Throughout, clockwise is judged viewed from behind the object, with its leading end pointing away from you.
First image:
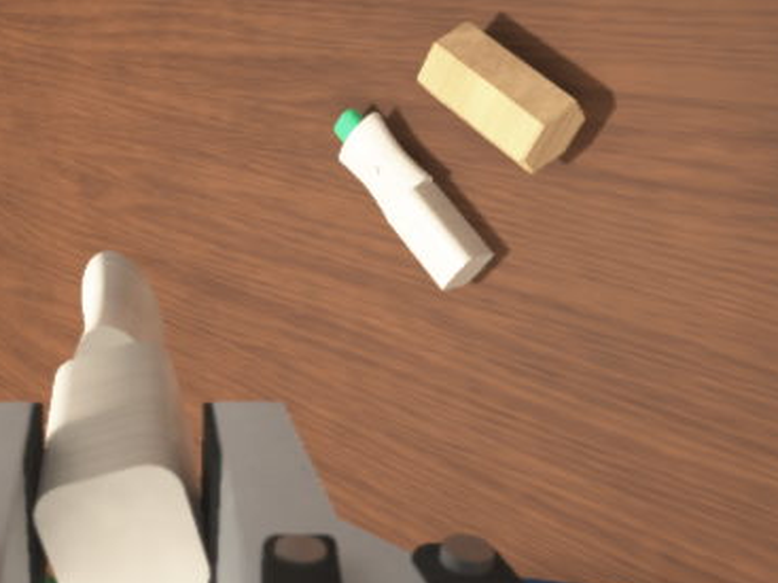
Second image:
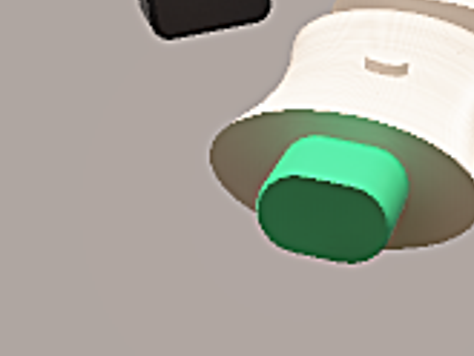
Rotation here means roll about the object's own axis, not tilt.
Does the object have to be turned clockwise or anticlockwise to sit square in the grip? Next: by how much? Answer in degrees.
16° clockwise
